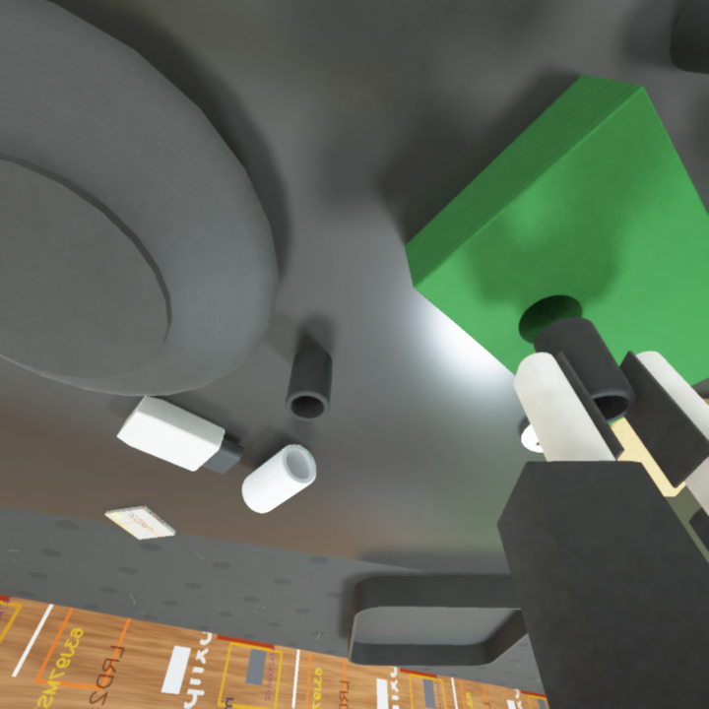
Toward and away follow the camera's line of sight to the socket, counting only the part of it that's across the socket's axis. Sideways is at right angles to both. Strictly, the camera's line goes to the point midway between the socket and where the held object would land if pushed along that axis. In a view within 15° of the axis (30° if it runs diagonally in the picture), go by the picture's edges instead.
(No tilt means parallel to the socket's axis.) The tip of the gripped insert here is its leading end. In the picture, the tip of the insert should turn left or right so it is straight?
left
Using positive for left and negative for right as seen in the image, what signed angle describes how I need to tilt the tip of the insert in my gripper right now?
5°
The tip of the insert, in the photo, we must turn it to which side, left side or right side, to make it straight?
left
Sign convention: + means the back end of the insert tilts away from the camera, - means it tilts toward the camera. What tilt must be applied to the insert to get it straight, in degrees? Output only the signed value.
-6
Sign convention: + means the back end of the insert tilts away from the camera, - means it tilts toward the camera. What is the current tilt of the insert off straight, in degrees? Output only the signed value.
+6
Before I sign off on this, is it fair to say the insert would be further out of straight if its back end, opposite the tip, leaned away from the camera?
Yes
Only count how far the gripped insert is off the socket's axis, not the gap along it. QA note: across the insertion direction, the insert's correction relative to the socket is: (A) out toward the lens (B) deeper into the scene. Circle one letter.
A
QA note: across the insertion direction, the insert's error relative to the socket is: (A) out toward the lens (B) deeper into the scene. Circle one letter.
B
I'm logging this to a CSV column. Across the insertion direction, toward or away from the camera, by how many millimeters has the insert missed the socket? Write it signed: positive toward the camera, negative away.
-3.3
